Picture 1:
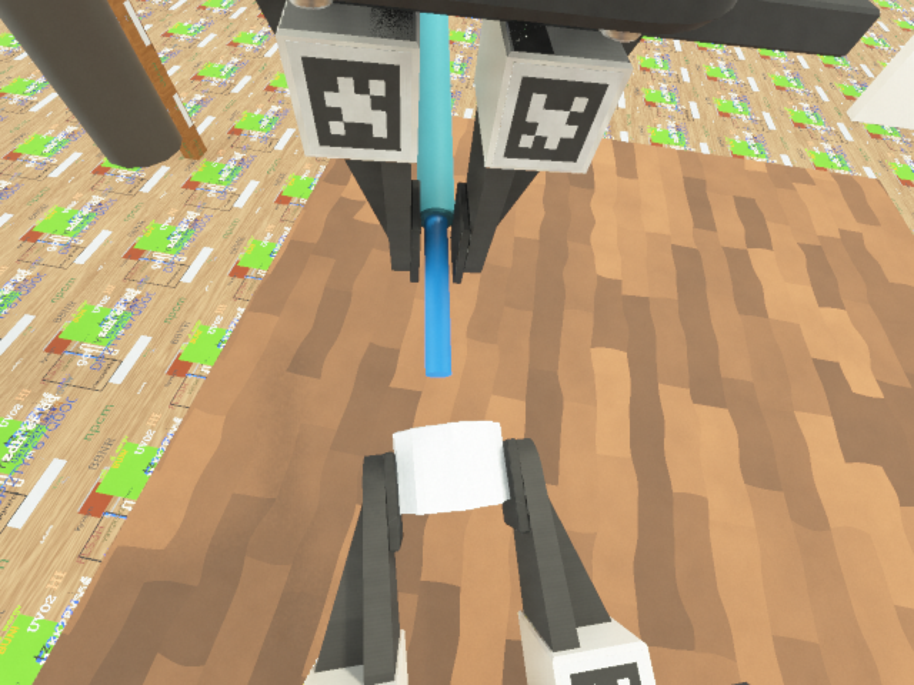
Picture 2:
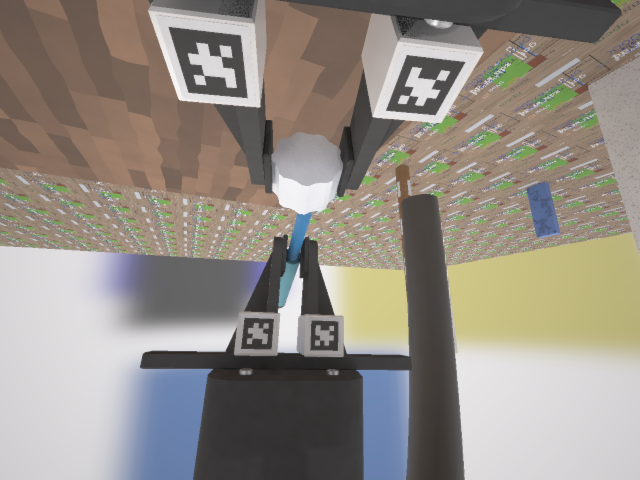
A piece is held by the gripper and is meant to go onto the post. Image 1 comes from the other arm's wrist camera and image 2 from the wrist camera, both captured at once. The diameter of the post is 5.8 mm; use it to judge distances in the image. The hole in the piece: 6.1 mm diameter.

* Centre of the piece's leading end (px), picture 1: [446, 428]
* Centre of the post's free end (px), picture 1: [438, 374]
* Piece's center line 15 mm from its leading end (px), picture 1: [453, 501]
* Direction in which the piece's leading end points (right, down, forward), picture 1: [-0.11, -0.95, 0.29]
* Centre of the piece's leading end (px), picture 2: [304, 188]
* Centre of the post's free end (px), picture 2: [304, 214]
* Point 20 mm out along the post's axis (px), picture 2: [313, 182]
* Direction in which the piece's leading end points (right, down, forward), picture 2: [-0.12, 0.47, 0.87]
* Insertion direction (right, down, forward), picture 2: [-0.20, 0.47, 0.86]
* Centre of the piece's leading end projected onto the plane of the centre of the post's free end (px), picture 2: [300, 205]
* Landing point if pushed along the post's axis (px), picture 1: [445, 378]

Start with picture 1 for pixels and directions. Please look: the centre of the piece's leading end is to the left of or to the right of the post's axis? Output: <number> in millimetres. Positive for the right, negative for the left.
+1.5

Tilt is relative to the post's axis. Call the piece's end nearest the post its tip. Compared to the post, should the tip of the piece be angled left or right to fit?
Right.

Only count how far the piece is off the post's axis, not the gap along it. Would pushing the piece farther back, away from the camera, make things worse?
Yes

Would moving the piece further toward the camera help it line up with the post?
Yes
